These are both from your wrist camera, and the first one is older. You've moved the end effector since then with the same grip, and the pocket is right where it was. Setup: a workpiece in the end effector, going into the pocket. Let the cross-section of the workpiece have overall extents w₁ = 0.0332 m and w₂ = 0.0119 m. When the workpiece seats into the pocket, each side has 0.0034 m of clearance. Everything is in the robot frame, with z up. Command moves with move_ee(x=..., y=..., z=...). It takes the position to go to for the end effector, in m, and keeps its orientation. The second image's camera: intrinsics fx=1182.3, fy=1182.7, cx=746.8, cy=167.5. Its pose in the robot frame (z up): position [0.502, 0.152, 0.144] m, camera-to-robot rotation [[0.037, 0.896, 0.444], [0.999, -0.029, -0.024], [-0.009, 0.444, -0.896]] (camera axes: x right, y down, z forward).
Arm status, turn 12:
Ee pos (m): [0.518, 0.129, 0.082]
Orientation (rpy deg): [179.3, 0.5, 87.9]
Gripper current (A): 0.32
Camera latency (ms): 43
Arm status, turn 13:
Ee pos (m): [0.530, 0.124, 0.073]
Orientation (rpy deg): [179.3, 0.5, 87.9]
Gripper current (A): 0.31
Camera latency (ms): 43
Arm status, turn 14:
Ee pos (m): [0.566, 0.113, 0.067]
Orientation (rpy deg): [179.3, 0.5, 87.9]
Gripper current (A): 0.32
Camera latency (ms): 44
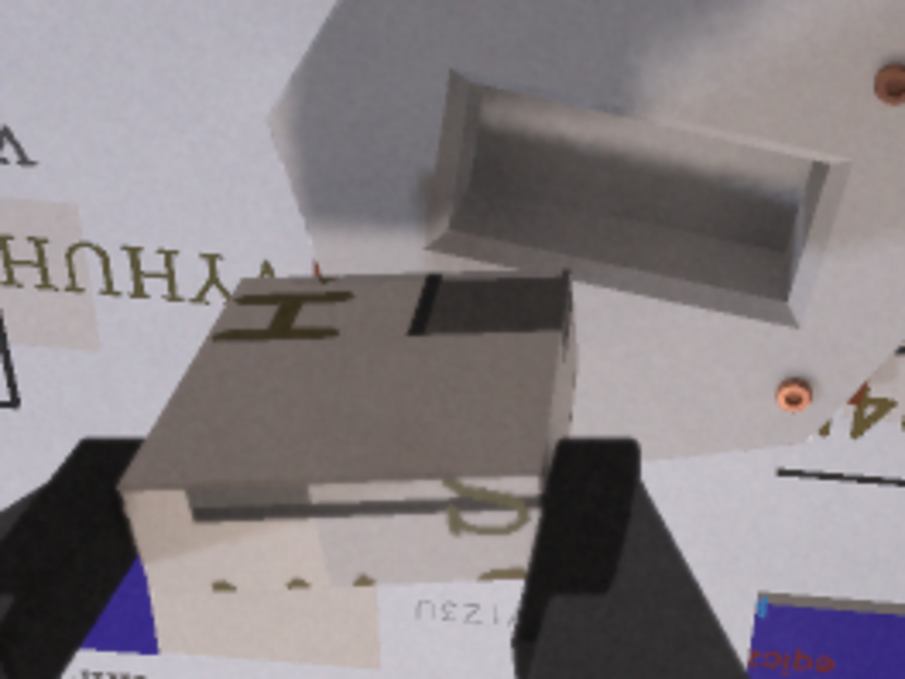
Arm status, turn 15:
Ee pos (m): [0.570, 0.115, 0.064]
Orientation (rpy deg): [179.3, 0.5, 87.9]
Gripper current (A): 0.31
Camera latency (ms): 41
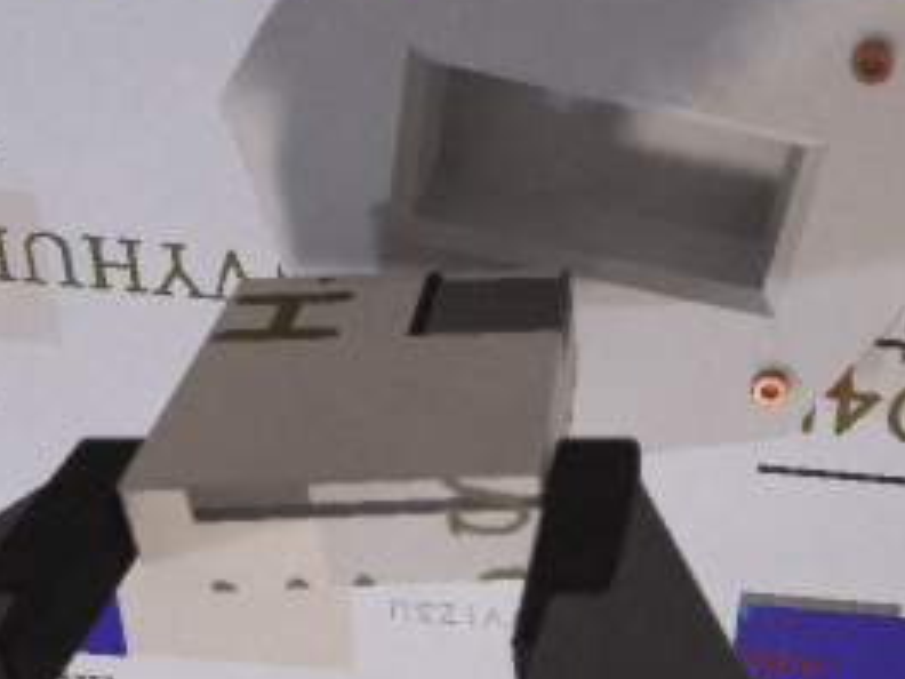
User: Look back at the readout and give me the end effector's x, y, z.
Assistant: [0.570, 0.115, 0.064]
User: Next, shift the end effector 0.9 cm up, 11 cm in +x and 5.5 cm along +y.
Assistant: move_ee(x=0.680, y=0.170, z=0.073)
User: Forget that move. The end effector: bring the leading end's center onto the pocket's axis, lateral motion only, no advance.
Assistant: move_ee(x=0.560, y=0.135, z=0.064)
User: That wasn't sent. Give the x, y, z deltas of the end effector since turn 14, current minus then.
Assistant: [0.004, 0.002, -0.003]
